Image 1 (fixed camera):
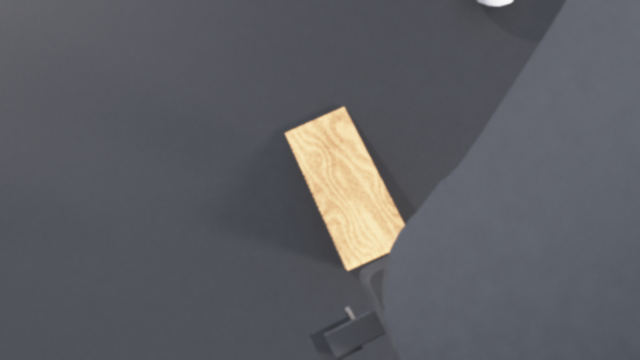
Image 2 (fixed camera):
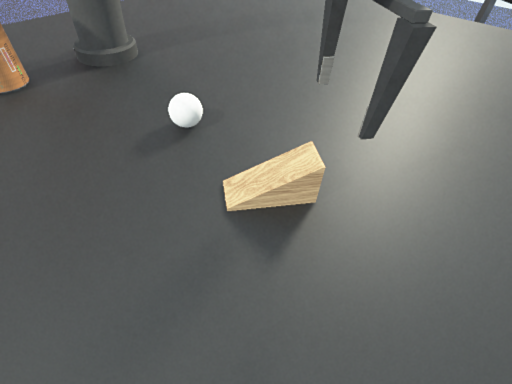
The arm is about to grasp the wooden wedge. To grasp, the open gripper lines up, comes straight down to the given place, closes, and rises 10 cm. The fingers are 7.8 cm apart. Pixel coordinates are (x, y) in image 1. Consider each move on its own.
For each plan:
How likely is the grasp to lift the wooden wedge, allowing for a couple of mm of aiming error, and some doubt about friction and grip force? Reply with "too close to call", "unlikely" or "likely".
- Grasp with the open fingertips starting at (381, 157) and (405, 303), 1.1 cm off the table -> unlikely
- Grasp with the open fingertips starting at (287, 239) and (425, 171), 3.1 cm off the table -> too close to call
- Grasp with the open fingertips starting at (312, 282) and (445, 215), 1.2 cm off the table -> likely
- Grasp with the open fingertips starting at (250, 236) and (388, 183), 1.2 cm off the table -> likely
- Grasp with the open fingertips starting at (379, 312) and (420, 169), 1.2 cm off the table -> unlikely
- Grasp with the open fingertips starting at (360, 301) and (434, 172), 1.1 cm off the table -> unlikely
